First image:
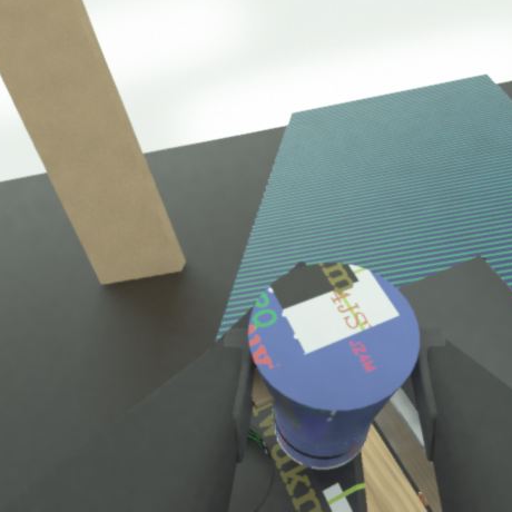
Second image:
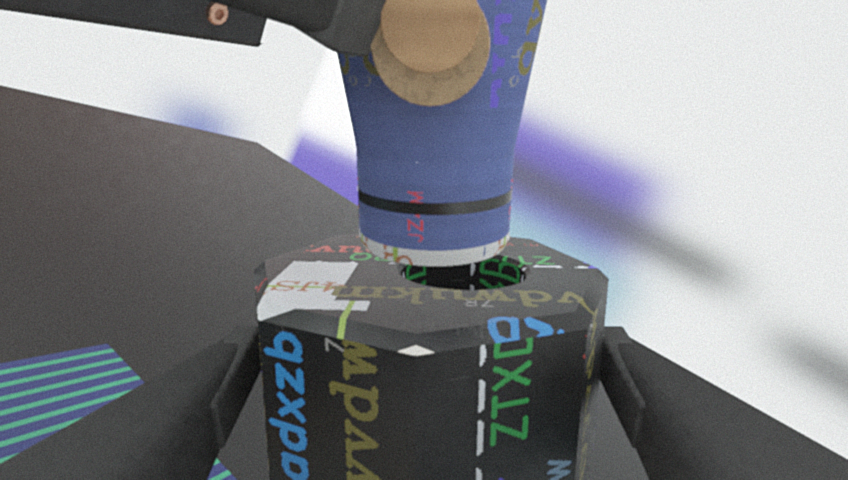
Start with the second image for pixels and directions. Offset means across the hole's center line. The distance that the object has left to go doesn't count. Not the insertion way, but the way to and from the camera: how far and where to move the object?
27.3 mm farther from the camera

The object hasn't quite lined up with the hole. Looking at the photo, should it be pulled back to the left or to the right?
It should be pulled back to the right.

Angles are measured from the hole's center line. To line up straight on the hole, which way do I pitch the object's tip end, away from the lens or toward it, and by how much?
Toward the lens, 5°

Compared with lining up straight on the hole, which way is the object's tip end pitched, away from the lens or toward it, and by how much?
Away from the lens, 5°
